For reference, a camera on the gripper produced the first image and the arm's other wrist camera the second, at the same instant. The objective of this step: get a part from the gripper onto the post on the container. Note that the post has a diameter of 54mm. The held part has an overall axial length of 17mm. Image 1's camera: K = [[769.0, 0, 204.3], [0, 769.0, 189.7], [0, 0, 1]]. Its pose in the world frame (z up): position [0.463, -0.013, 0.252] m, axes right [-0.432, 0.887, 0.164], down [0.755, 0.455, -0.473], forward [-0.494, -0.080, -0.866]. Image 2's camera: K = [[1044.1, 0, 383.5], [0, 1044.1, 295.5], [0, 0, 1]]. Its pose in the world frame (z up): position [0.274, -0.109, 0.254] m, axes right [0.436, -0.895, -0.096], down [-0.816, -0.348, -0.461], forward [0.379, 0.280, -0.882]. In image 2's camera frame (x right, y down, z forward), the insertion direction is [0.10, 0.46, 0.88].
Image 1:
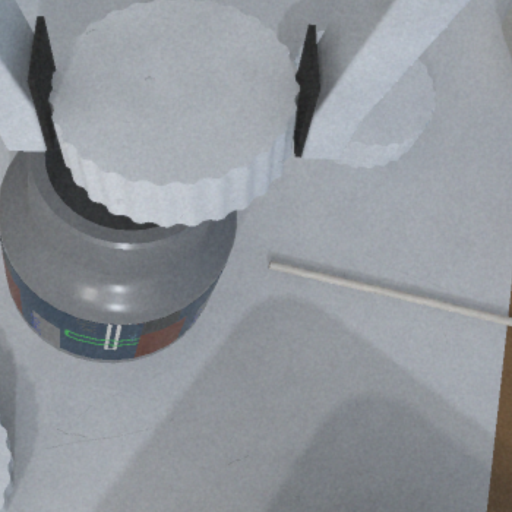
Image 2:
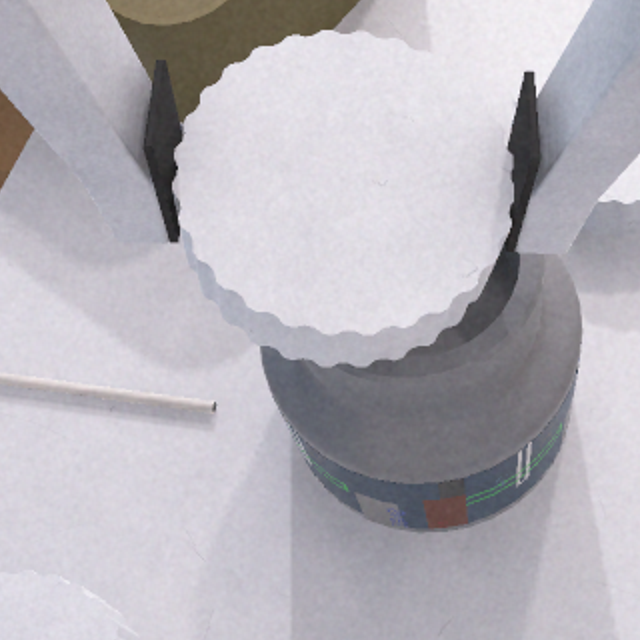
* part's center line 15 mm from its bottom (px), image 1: [174, 88]
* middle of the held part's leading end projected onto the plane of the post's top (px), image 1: [169, 160]
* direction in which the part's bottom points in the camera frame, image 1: [0.02, 0.56, 0.82]
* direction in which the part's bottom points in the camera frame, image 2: [-0.09, 0.37, 0.92]
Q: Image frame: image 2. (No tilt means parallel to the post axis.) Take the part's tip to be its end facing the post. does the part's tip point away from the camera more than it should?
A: yes
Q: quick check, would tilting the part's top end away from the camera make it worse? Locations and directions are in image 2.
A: no
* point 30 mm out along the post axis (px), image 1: [138, 92]
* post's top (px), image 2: [408, 257]
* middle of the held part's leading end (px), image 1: [177, 128]
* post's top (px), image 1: [128, 156]
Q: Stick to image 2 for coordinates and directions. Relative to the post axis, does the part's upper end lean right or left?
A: right
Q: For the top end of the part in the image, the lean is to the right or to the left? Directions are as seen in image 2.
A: right
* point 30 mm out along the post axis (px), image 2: [395, 172]
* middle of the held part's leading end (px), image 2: [341, 216]
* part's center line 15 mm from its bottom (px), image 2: [346, 178]
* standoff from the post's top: 16.3 mm
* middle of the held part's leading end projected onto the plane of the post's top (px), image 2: [352, 259]
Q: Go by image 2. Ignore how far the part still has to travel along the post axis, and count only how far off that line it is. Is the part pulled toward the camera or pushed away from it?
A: pushed
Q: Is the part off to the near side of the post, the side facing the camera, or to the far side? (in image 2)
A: far
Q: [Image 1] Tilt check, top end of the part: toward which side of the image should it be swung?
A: Right
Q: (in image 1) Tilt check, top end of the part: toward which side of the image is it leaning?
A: Left
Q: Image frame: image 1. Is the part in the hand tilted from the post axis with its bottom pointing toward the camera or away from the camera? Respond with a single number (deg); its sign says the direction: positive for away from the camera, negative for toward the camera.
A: -4
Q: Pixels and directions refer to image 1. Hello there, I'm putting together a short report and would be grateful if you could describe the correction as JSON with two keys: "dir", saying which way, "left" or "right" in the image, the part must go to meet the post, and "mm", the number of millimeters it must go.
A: {"dir": "left", "mm": 11.2}
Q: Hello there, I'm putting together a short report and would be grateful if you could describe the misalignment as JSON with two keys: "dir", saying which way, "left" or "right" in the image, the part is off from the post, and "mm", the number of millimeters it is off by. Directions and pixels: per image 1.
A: {"dir": "right", "mm": 11.2}
